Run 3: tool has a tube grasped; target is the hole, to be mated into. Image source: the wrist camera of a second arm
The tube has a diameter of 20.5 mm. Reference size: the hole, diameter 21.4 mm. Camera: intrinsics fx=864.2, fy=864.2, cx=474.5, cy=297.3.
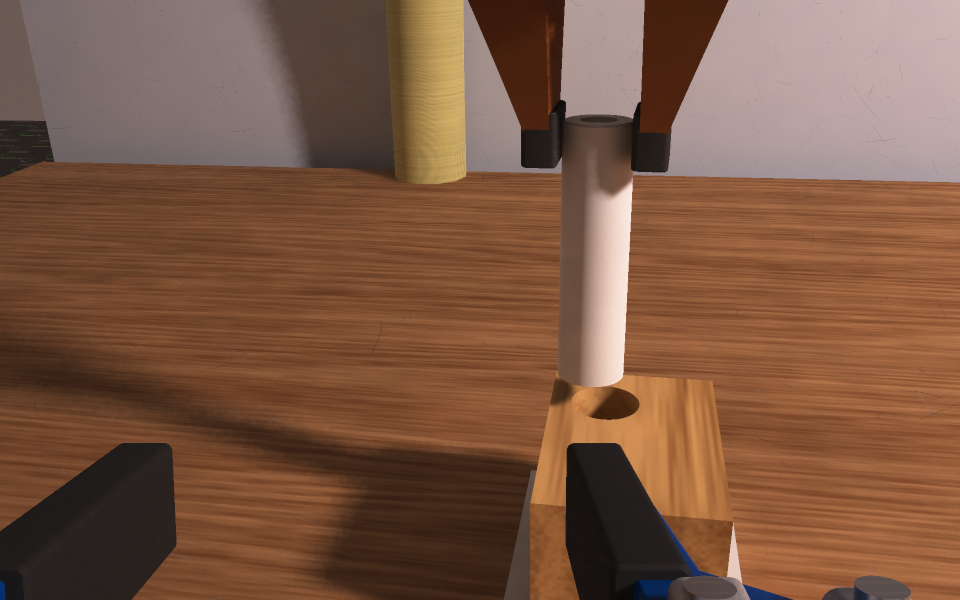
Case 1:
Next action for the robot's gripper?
Swing the tube's back end 2.2° nearer to the camera, pivoting on its tip. Move the tube 5.1 mm to the right. Then push it straight in.
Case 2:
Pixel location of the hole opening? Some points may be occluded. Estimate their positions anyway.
(605, 402)
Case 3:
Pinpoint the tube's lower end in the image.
(590, 372)
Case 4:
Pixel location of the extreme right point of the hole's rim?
(639, 404)
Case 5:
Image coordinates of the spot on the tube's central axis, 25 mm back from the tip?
(592, 298)
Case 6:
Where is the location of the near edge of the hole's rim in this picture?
(605, 419)
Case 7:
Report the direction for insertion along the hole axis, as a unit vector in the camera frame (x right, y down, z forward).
[0.02, 0.92, 0.39]
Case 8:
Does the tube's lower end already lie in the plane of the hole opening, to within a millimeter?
no
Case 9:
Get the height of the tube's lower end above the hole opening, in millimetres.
10.3
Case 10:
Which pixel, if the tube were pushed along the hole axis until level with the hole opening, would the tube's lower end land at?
(589, 401)
